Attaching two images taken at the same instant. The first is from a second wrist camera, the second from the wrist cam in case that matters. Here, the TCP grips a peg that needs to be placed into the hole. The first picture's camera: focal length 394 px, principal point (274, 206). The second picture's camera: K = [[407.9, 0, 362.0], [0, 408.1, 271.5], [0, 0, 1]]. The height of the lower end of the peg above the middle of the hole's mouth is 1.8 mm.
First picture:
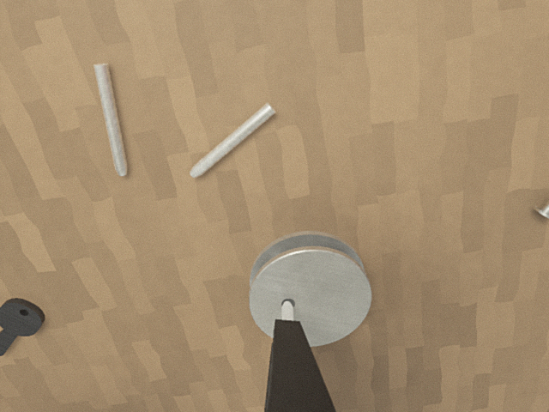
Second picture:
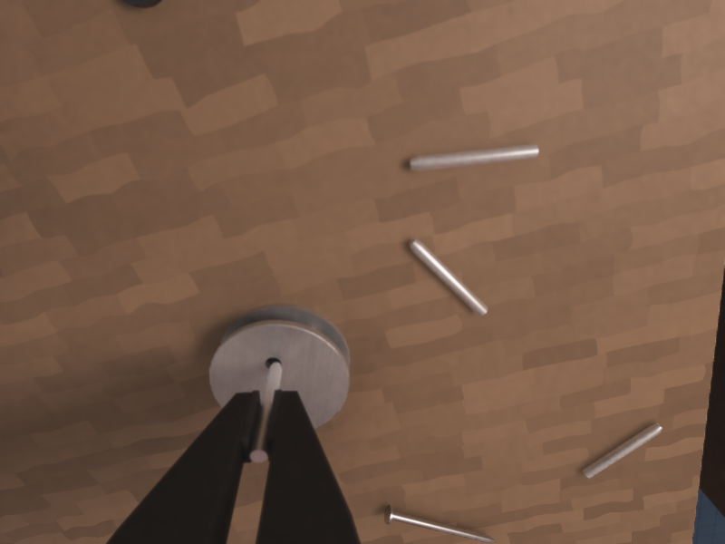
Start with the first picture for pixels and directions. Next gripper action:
Swing the peg's tail end 3° away from the camera, pivoting on its tip. Move the peg 1 mm right and 2 mm away from the camera. Then push it straight in.
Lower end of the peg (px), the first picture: (287, 304)
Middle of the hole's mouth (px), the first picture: (288, 303)
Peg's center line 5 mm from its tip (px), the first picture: (287, 311)
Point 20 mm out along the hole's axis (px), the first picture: (291, 339)
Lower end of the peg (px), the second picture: (276, 365)
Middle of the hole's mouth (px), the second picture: (273, 364)
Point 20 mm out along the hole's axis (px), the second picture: (262, 403)
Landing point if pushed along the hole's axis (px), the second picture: (277, 362)
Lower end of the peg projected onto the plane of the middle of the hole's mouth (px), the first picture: (287, 301)

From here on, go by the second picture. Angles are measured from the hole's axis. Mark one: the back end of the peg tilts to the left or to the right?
right
